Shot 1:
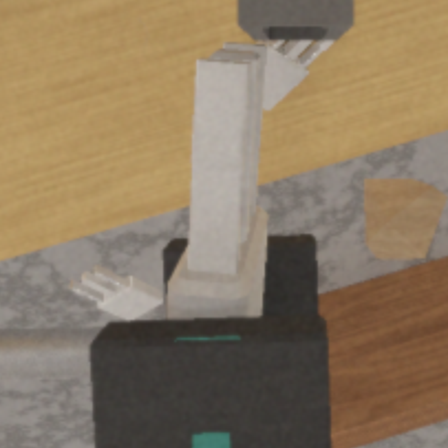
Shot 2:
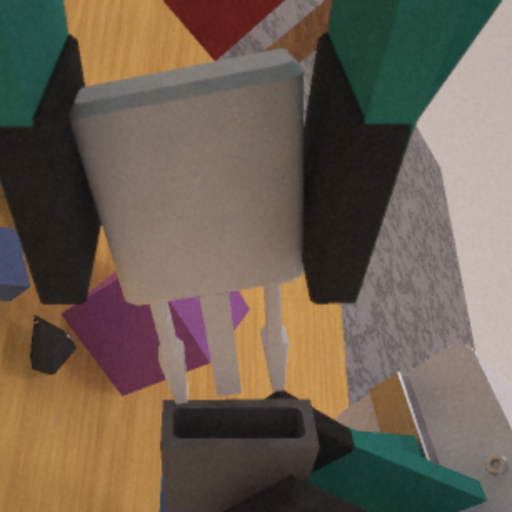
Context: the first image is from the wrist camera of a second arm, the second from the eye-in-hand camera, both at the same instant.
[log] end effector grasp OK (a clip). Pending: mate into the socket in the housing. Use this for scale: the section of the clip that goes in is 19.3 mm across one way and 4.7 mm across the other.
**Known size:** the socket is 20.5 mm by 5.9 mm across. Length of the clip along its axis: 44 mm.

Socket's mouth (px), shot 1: (295, 34)
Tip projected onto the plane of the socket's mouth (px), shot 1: (235, 35)

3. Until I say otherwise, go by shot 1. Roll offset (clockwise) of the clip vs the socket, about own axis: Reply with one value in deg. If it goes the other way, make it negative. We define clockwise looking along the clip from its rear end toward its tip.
-2

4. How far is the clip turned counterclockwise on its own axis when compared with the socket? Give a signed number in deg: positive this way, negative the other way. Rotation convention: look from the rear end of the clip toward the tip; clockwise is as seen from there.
2

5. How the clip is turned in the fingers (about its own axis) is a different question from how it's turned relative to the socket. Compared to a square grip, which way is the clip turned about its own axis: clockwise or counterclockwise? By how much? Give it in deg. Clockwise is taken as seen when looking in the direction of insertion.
Counterclockwise, 2 deg

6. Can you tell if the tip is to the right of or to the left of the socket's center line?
Left

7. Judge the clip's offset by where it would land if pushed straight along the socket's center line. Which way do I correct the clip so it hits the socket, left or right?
right
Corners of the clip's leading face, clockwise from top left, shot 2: (175, 383), (280, 369), (284, 389), (175, 404)
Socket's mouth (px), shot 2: (238, 422)
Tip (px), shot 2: (228, 386)
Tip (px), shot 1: (235, 51)

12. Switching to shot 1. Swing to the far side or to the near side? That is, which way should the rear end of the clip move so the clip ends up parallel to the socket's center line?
Near side
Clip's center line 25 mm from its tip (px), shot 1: (222, 281)
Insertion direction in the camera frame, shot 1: [0.00, -1.00, -0.06]
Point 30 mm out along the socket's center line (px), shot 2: (254, 258)
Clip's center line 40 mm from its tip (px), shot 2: (187, 116)
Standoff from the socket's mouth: 1.6 mm

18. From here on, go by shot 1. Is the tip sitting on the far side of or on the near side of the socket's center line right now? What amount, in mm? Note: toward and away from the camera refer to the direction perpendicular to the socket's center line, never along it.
Far side, 1.6 mm

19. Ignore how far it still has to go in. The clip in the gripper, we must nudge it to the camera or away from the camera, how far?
To the camera, 1.6 mm.
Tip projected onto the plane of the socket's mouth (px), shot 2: (228, 393)
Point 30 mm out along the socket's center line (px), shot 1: (295, 333)

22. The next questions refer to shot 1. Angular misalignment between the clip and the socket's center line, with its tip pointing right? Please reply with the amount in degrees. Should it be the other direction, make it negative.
4
